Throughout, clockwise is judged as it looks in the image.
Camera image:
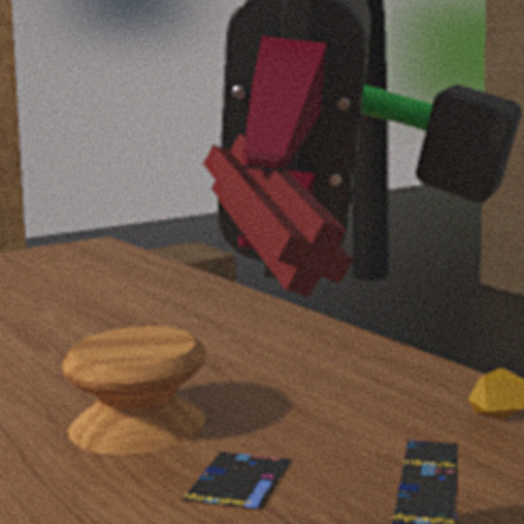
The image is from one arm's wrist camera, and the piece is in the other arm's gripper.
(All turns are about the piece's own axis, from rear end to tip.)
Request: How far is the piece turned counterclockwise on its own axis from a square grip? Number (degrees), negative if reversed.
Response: -26
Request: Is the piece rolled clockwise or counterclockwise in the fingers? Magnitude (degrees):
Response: Clockwise, 26°
